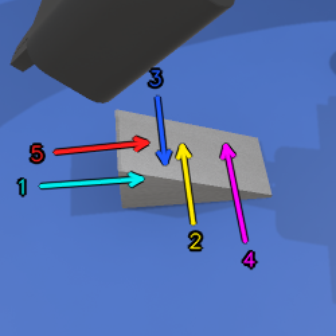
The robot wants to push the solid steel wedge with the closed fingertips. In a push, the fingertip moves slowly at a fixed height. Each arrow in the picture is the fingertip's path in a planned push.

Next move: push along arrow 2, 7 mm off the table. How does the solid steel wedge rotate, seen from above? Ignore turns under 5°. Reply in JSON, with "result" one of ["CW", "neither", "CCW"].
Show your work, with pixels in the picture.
The push goes from (193, 223) to (182, 146).
In the picture, it goes mostly up.
The center of mass is at (172, 162). Projected to the push's height, it's at (171, 168).
The push's line passes right of the center of mass.
Pushing up, right of the center of mass, turns it counterclockwise.
Answer: {"result": "CCW"}
